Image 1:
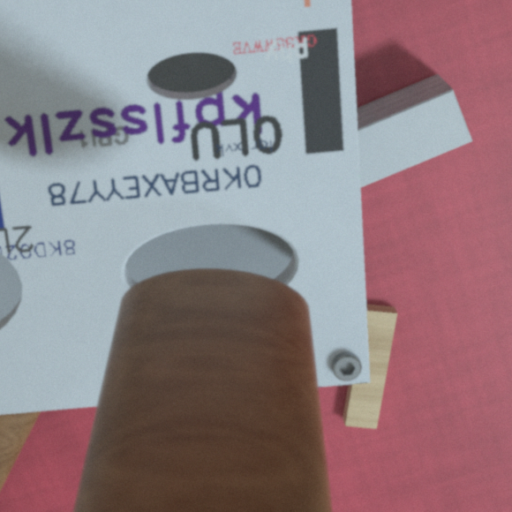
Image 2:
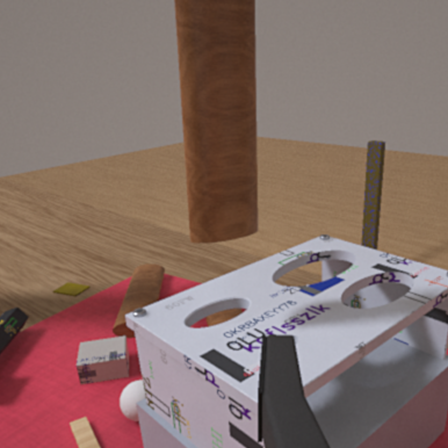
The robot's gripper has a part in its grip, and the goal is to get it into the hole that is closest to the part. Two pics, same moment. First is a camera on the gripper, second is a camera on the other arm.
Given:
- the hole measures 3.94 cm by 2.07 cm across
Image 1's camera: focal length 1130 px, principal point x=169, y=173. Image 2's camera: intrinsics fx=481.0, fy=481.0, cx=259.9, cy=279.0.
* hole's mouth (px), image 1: x=209, y=268
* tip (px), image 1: x=214, y=309
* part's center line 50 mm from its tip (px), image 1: x=205, y=466
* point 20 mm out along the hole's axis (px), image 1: x=212, y=304
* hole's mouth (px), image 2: x=218, y=311
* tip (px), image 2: x=225, y=235
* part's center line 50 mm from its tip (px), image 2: x=220, y=121
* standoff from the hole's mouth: 44.1 mm
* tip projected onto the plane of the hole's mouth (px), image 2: x=230, y=318
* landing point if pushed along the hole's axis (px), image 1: x=207, y=227
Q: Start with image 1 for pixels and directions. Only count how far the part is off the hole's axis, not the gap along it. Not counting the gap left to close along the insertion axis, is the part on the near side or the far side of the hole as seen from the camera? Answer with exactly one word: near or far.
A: near
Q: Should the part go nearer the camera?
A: No
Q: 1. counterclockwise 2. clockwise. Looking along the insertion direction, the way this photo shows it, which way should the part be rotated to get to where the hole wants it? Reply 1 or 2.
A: 1
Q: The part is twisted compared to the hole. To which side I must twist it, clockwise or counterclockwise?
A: Counterclockwise
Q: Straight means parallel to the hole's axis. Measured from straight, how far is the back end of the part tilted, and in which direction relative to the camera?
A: 2°, away from the camera
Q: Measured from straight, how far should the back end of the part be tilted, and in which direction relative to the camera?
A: 2°, toward the camera
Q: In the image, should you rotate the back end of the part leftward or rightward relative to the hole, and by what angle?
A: Rightward, 4°
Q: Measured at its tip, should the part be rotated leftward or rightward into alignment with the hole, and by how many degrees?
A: Leftward, 4°
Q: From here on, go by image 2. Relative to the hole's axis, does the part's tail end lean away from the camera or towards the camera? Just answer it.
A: away
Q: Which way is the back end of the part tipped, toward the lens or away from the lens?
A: Away from the lens
